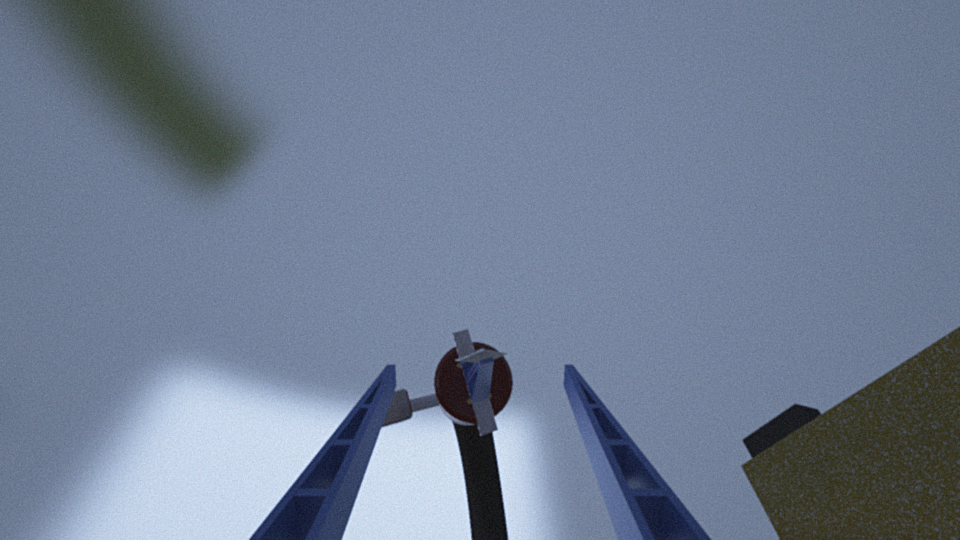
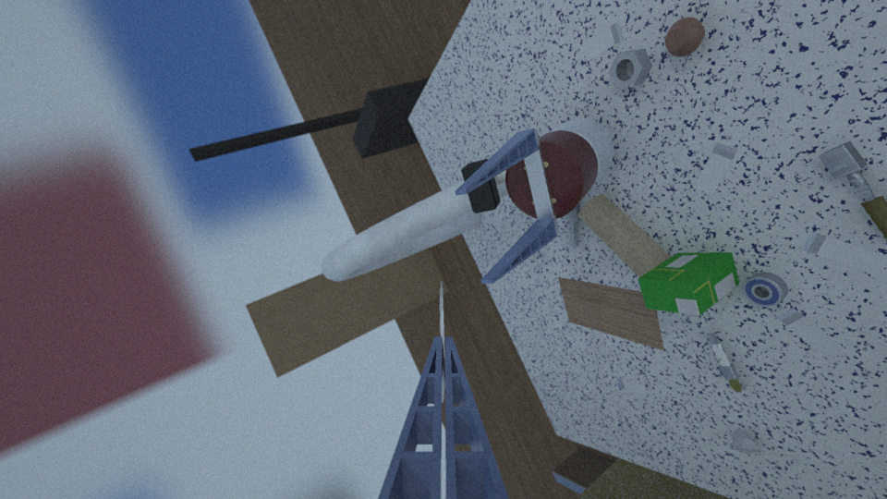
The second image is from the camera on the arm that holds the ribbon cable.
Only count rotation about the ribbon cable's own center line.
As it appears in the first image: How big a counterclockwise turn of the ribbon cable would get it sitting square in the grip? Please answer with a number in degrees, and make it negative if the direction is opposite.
-2.4
